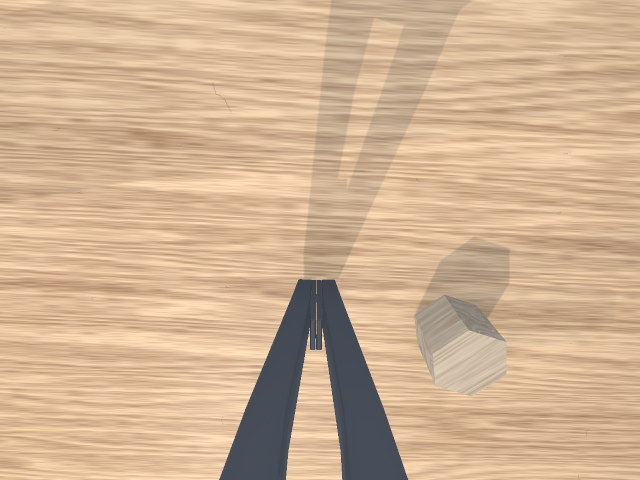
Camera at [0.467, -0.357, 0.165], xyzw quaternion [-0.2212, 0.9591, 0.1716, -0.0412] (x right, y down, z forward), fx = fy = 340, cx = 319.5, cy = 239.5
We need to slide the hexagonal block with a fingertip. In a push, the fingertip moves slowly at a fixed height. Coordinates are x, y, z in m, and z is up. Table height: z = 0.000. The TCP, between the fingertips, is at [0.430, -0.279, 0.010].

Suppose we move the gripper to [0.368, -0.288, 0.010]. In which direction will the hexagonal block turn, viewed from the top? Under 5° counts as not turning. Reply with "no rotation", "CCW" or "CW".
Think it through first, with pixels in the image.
The push goes from [316, 292] to [428, 324].
In the image, it goes mostly right.
The center of mass is at [457, 343]. Projected to the push's height, it's at [452, 336].
The push's line passes through the center of mass.
Pushing right, through the center of mass, slides it with almost no turn.
Answer: no rotation
